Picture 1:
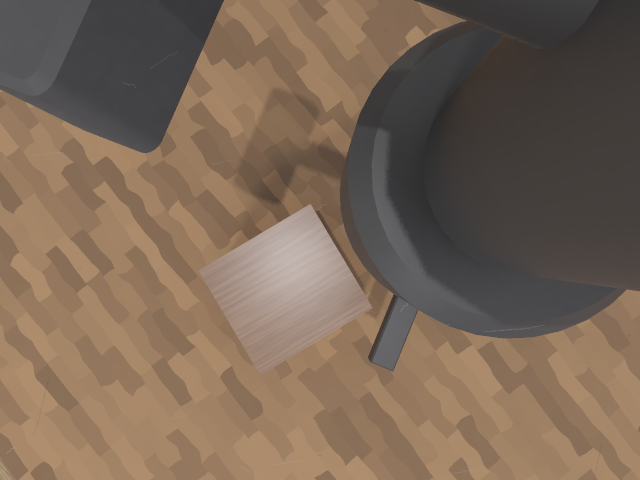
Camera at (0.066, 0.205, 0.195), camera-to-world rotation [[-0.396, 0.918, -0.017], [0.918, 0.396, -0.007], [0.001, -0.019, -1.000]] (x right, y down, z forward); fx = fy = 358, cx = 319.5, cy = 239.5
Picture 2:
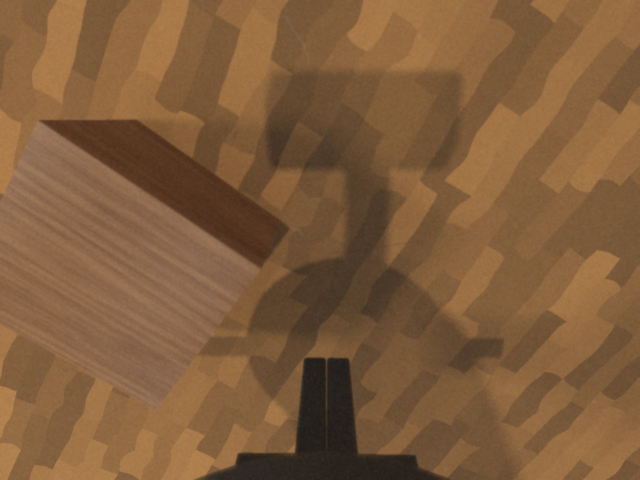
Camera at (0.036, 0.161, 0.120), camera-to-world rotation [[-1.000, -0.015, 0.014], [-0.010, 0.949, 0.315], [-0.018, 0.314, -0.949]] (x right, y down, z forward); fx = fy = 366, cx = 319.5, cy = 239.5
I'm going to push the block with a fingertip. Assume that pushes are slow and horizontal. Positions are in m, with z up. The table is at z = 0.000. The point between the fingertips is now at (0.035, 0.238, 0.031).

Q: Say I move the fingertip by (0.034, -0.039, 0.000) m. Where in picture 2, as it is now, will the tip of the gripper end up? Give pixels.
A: (199, 266)

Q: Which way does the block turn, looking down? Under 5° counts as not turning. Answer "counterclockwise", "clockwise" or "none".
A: counterclockwise

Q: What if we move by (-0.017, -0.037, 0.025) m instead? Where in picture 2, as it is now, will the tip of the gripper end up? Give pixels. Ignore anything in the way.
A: (412, 326)

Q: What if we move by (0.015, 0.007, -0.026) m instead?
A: (287, 355)

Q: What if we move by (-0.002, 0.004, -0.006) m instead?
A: (331, 386)
